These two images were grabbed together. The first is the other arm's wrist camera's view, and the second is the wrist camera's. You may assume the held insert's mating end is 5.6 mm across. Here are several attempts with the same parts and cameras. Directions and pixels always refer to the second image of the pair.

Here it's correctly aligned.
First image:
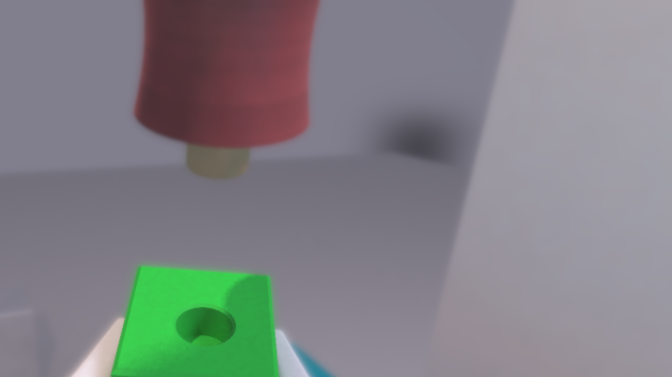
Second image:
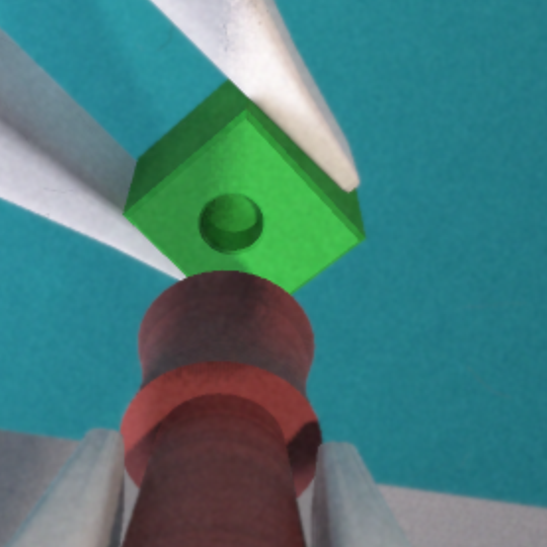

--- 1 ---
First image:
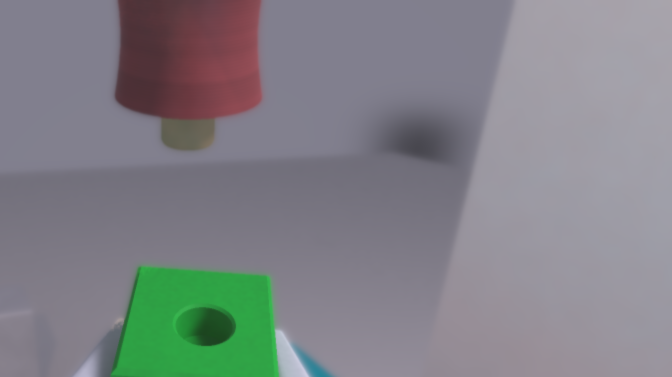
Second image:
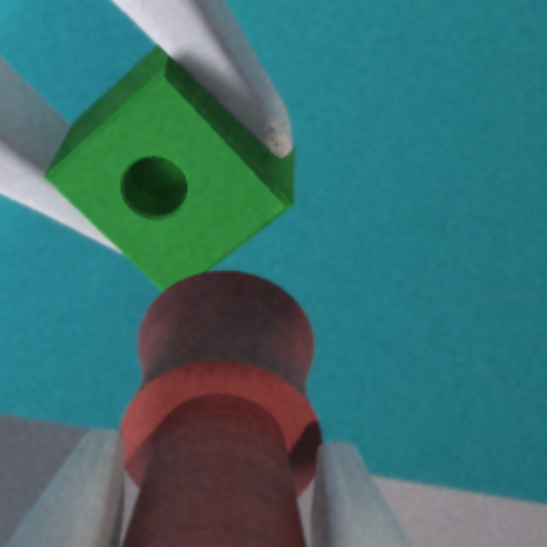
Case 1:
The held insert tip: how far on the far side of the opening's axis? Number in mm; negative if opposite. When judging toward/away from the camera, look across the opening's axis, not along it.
2.7

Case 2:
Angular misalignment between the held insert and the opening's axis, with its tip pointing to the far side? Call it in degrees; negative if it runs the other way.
0.7

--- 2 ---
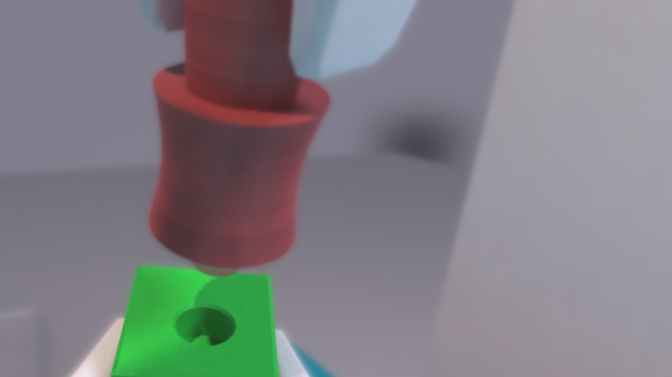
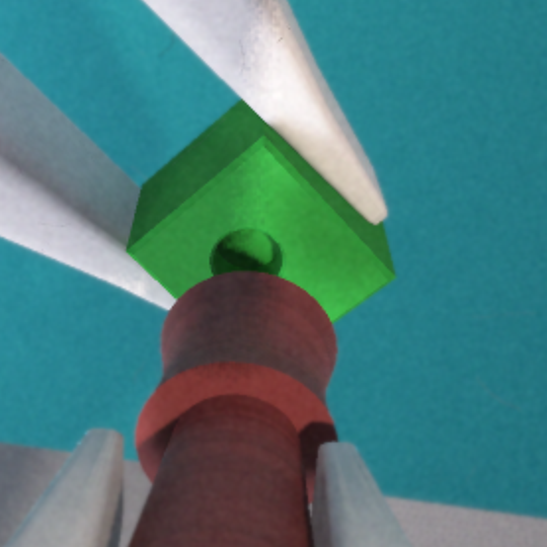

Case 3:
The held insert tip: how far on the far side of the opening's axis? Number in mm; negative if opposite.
1.6

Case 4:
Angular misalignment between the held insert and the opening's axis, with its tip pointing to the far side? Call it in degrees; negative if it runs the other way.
0.1

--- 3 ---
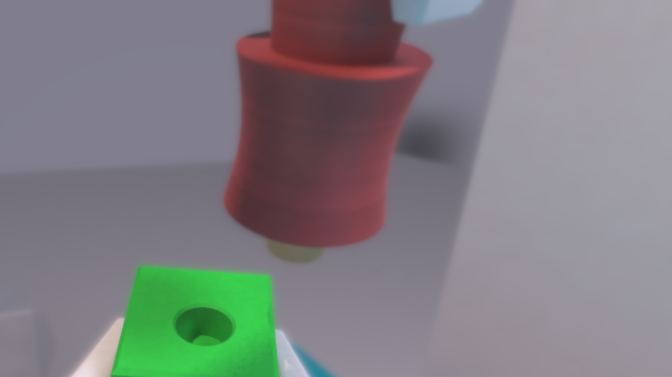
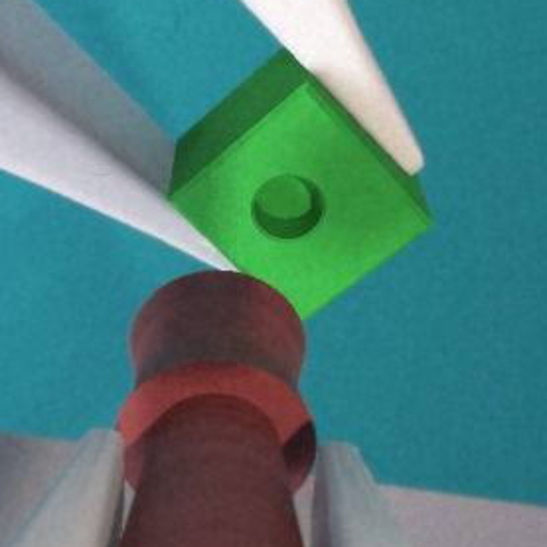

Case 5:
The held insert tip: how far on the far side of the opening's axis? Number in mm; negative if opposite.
5.1

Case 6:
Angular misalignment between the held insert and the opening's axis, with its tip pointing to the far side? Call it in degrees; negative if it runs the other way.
0.0
